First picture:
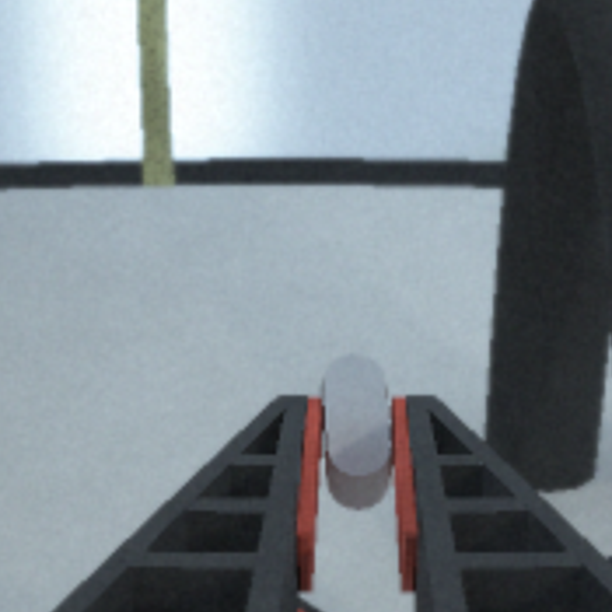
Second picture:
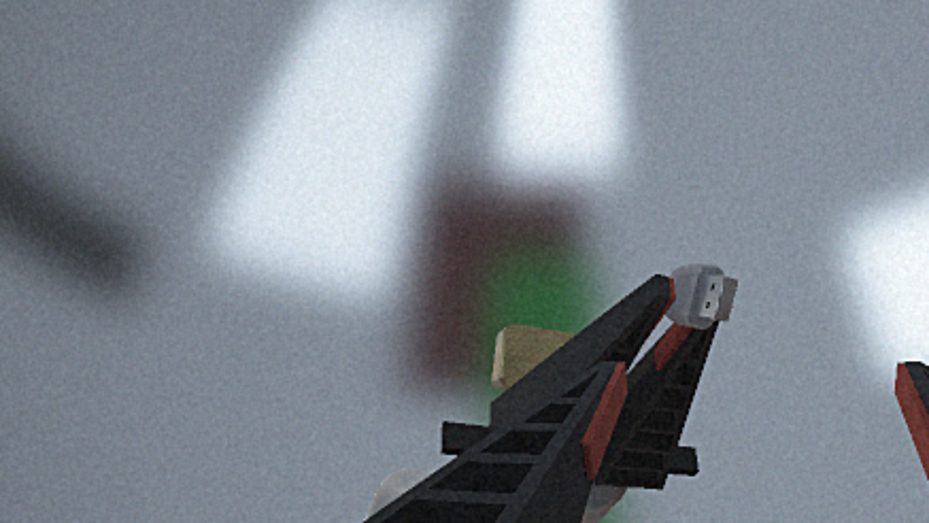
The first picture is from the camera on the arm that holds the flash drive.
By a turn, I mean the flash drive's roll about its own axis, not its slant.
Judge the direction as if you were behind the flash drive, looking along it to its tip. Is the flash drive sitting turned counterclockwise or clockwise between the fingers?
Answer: Counterclockwise
